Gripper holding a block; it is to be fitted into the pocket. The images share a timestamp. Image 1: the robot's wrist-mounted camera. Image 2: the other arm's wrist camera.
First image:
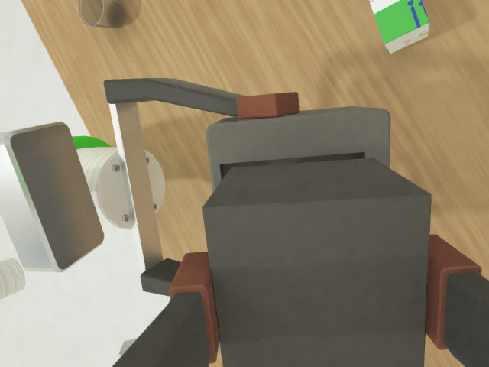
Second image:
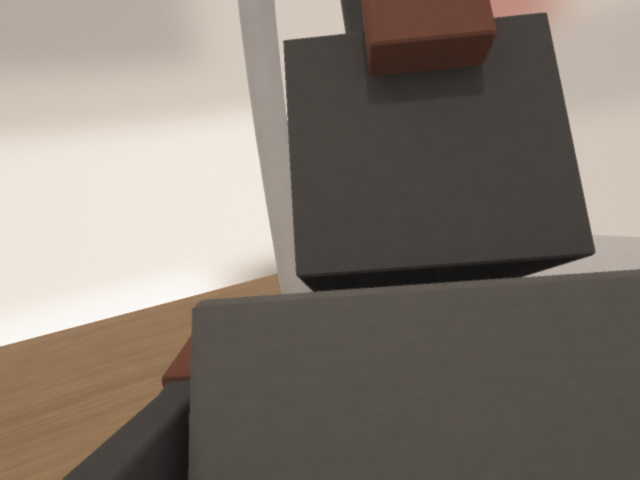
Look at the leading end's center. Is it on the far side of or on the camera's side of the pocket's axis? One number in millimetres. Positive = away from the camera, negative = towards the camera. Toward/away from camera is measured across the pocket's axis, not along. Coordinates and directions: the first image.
-0.5
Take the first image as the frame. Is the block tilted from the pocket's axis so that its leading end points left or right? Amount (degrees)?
3 degrees right
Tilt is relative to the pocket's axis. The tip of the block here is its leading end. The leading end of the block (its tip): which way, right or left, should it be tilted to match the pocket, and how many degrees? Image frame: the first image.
Left, 3°
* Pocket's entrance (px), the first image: [295, 226]
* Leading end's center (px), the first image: [303, 228]
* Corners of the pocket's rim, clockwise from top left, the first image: [219, 164], [365, 151], [365, 283], [233, 290]
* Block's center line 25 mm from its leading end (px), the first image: [308, 254]
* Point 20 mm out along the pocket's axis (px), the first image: [300, 244]
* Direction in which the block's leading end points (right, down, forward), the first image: [0.11, -0.25, 0.96]
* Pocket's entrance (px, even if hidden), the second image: [429, 304]
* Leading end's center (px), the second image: [420, 282]
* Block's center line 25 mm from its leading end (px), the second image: [409, 190]
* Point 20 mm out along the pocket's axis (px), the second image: [420, 227]
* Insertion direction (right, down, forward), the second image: [0.06, 0.96, -0.26]
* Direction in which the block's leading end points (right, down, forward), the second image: [0.07, 0.98, -0.21]
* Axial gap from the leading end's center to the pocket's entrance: 6.0 mm
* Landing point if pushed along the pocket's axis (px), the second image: [423, 305]
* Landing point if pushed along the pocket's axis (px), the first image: [301, 223]
